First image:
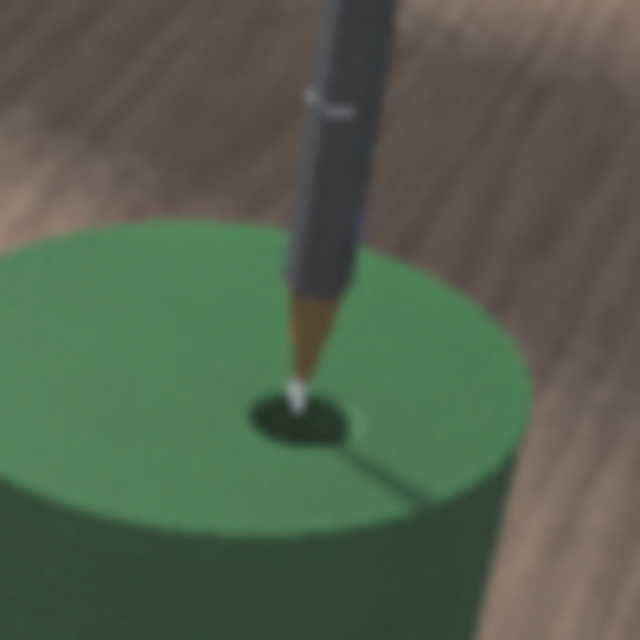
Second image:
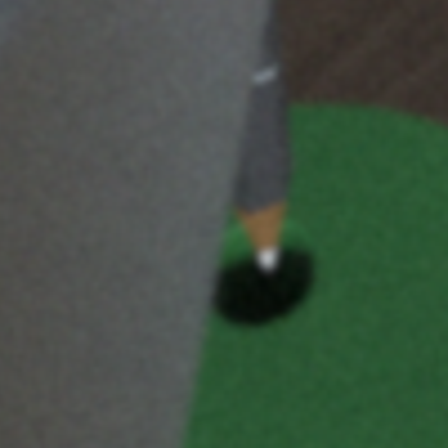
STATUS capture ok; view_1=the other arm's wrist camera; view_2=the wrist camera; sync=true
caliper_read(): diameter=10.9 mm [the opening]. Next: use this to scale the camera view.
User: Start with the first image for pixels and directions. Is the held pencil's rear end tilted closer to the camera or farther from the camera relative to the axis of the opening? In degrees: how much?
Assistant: 0°
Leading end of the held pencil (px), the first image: [297, 407]
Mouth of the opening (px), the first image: [303, 418]
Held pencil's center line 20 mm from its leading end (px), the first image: [324, 239]
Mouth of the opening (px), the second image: [260, 271]
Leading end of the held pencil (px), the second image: [268, 263]
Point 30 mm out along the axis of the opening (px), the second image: [238, 99]
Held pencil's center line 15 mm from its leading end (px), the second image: [258, 181]
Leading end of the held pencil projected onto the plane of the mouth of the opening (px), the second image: [269, 270]
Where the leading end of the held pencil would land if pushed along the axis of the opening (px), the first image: [295, 419]

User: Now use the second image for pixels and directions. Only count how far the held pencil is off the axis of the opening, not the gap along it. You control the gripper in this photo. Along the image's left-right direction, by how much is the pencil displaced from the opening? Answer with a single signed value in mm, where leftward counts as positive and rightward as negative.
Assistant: -0.9 mm

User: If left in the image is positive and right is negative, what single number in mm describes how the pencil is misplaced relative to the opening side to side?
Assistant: -0.9 mm
